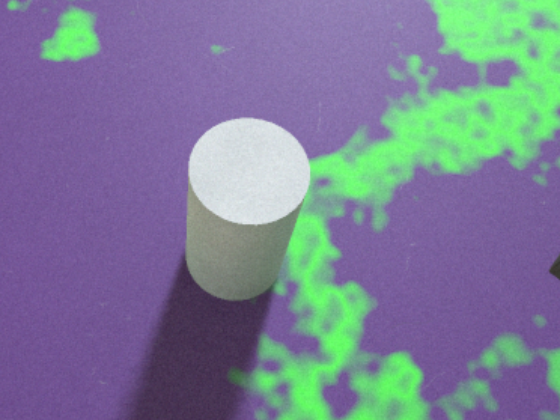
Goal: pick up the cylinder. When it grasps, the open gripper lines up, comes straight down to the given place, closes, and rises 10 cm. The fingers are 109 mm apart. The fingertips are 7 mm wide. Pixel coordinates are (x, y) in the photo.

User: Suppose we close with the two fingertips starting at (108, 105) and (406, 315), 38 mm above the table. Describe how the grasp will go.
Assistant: It's held firmly, and lifts cleanly.
